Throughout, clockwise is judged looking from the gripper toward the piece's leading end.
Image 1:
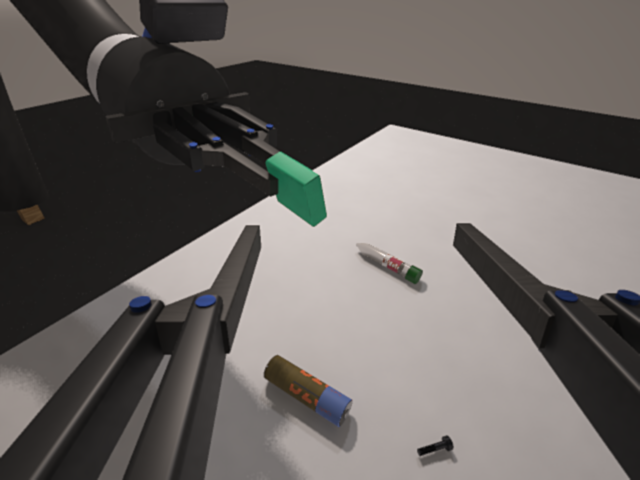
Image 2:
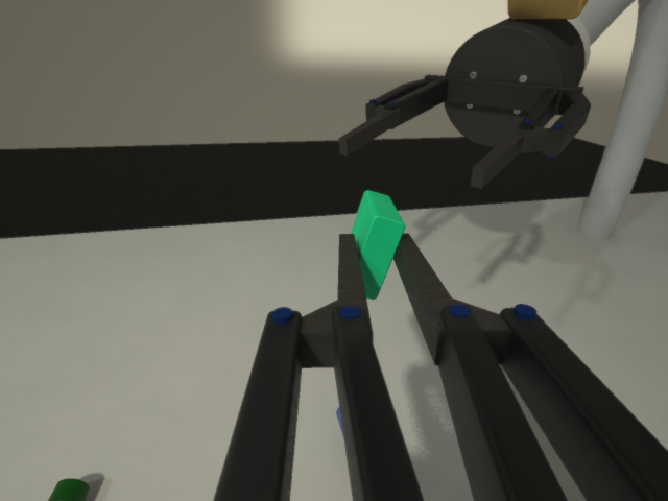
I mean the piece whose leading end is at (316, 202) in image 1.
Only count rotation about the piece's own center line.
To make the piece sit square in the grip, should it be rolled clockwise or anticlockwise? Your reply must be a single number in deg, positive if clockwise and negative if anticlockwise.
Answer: -16.6
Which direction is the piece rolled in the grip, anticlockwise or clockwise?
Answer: Clockwise
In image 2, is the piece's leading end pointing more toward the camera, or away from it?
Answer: Away
